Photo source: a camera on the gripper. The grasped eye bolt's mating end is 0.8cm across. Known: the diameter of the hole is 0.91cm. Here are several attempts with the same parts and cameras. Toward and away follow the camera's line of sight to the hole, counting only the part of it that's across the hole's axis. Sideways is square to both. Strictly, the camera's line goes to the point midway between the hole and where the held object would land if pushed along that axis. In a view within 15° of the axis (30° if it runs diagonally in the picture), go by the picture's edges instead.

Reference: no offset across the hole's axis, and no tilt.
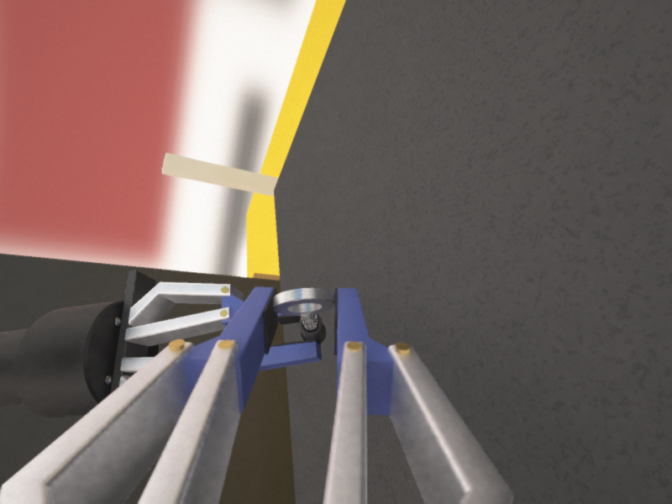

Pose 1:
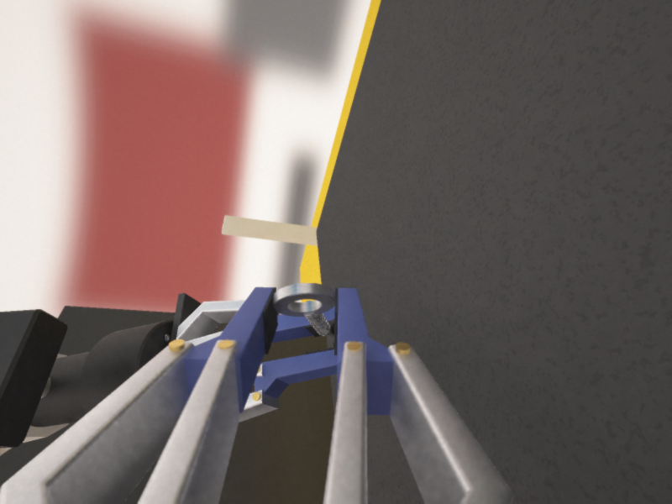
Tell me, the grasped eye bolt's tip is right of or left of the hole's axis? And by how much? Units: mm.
Left, 7.9 mm
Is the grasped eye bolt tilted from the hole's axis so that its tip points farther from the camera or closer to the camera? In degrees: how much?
Farther, 3 degrees
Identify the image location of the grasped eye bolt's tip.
[323, 328]
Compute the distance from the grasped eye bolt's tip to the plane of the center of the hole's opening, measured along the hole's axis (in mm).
5.6 mm

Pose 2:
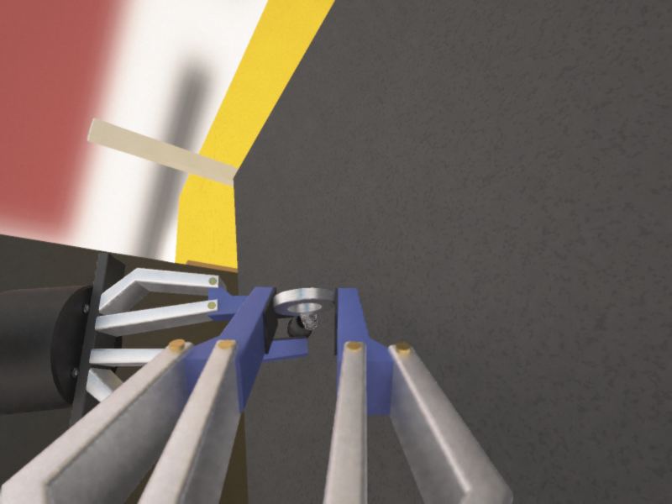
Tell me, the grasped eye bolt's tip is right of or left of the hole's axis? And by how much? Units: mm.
Right, 3.0 mm
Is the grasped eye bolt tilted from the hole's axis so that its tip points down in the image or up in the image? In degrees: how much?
Down, 1 degree
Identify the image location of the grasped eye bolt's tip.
[310, 323]
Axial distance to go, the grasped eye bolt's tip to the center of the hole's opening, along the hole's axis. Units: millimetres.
Hard to tell when looking along the axis: probably 0 to 15 mm. A side view would settle it.

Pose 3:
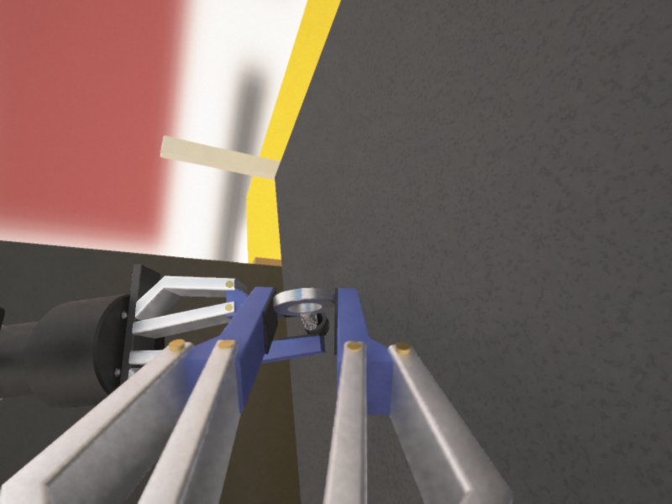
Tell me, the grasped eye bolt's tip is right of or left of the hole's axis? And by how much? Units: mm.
Left, 2.1 mm
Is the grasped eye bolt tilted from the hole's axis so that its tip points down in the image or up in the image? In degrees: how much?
Down, 3 degrees
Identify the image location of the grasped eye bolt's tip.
[310, 323]
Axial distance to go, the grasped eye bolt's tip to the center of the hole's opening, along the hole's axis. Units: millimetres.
Hard to tell when looking along the axis: probably 0 to 14 mm. A side view would settle it.
